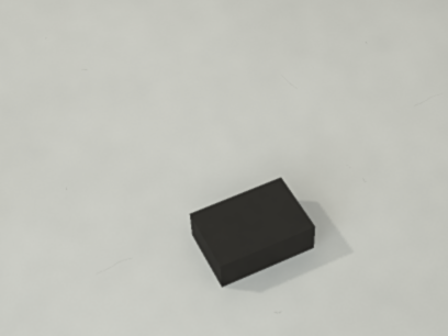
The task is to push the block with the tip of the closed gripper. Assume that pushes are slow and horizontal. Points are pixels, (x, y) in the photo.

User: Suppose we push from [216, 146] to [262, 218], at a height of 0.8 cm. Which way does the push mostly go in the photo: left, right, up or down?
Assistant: down

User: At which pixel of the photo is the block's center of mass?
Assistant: [252, 230]

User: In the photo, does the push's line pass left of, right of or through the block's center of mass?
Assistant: Right of it

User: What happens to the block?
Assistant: It slides, and turns clockwise by about 40° (seen from above).
